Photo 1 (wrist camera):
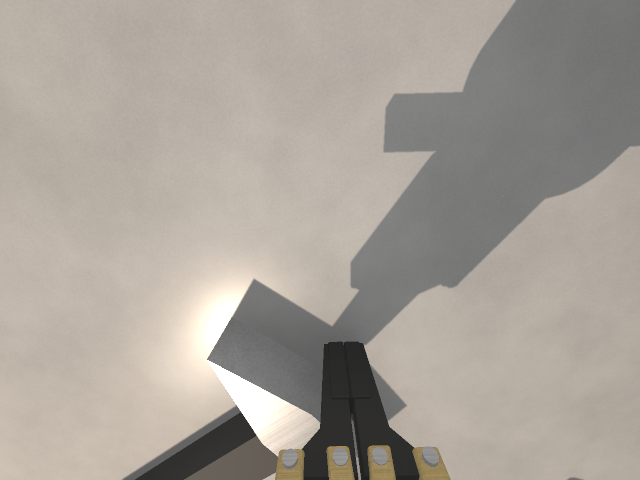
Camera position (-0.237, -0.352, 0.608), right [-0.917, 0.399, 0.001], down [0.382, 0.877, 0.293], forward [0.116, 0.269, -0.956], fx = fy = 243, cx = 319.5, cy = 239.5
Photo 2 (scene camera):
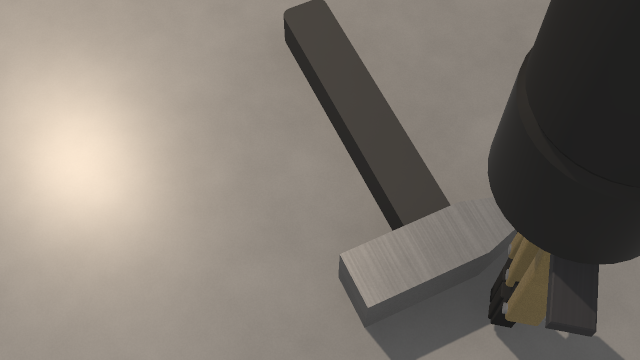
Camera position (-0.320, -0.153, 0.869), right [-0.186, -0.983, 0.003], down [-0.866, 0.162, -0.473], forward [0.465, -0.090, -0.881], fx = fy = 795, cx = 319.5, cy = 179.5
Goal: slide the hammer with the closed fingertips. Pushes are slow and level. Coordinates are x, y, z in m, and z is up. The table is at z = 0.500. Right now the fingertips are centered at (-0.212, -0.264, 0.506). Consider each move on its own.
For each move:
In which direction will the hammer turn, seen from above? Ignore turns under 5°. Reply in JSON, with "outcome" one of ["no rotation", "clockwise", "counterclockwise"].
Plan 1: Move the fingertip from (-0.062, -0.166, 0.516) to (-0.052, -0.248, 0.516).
{"outcome": "clockwise"}
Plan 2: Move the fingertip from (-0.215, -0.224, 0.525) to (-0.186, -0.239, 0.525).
{"outcome": "no rotation"}
